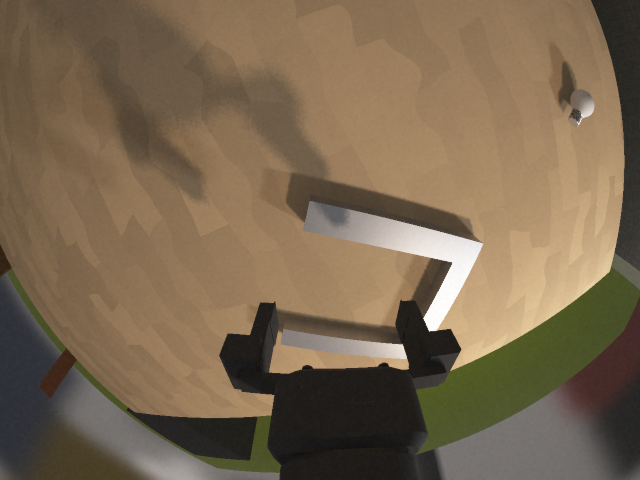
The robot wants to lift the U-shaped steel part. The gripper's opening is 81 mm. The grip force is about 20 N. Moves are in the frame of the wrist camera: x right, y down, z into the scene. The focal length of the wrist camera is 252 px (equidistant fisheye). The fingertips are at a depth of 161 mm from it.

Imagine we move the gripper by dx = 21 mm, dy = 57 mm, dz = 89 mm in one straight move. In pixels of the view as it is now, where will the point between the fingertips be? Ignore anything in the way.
[351, 340]

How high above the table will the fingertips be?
10 mm

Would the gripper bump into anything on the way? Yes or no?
Yes
